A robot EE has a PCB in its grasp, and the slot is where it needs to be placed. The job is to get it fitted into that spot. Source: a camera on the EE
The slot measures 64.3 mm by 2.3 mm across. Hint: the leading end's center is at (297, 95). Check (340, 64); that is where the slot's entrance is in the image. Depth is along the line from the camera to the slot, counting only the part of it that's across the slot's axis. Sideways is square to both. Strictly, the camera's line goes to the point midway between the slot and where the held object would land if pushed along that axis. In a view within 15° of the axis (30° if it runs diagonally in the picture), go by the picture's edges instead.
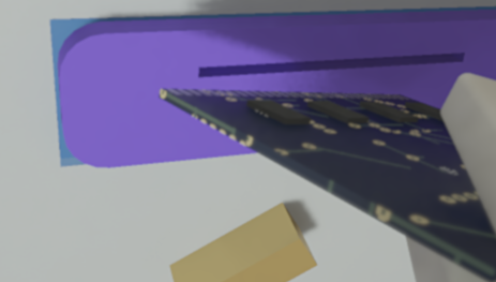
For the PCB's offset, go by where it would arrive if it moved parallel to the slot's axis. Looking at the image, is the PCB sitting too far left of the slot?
Yes
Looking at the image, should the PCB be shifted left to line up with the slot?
No
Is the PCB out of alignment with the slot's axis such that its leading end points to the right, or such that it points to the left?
Left
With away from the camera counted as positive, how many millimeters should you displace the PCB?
10.3 mm
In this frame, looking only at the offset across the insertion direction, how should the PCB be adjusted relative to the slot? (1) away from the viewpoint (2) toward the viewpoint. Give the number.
1
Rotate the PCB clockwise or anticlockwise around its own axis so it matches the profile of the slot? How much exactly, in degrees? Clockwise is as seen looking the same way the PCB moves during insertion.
12 degrees anticlockwise
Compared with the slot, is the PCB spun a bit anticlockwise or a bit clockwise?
clockwise
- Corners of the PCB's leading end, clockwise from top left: (165, 88), (396, 94), (394, 100), (163, 97)
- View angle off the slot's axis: 34 degrees
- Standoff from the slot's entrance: 12.2 mm
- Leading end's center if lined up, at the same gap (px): (365, 86)
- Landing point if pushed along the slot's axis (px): (276, 71)
